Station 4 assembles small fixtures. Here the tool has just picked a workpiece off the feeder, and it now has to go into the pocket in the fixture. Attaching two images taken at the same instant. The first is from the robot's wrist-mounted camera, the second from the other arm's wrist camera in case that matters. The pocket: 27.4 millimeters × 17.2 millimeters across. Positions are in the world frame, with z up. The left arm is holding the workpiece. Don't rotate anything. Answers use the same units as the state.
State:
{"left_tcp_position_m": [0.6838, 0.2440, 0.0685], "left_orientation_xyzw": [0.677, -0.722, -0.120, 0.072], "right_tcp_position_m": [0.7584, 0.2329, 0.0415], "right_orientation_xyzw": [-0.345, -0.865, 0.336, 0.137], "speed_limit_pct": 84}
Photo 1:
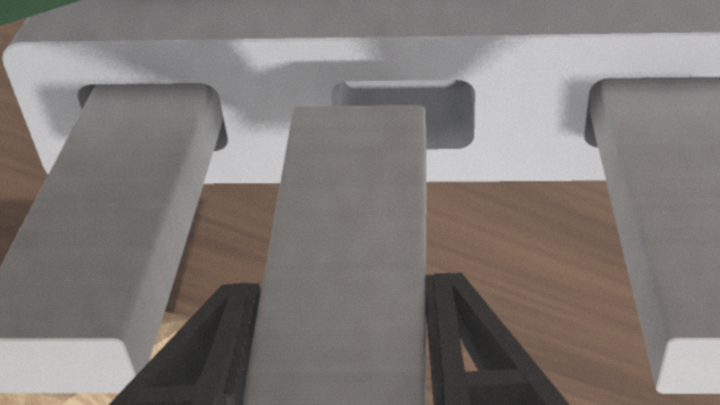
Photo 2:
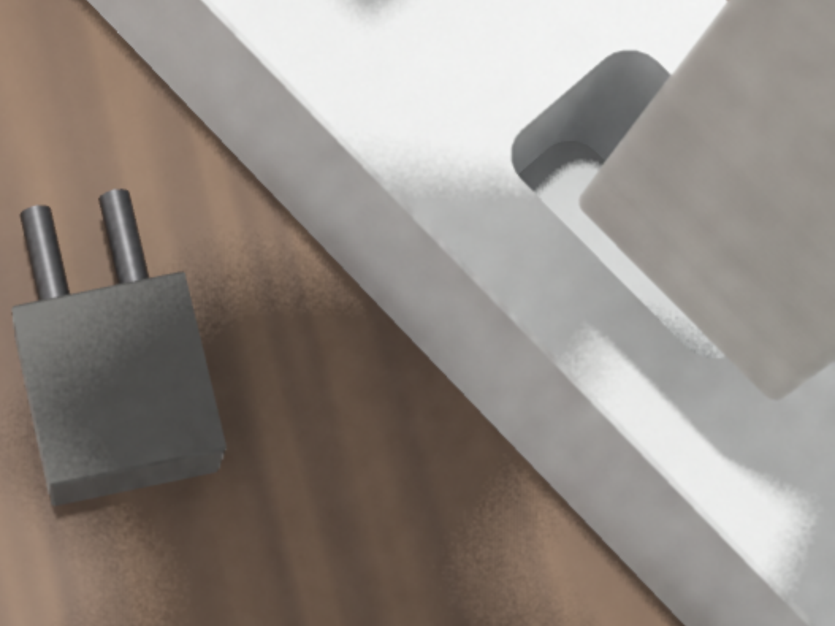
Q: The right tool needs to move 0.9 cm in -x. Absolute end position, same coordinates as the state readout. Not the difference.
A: [0.7494, 0.2329, 0.0415]
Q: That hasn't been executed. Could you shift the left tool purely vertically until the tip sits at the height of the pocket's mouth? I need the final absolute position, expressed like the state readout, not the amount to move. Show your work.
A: Now at [0.6838, 0.2440, 0.0685]
Move by [0.0000, 0.0000, -0.0120]
x: 0.6838 + 0.0000 = 0.6838
y: 0.2440 + 0.0000 = 0.2440
z: 0.0685 - 0.0120 = 0.0565
Answer: [0.6838, 0.2440, 0.0565]
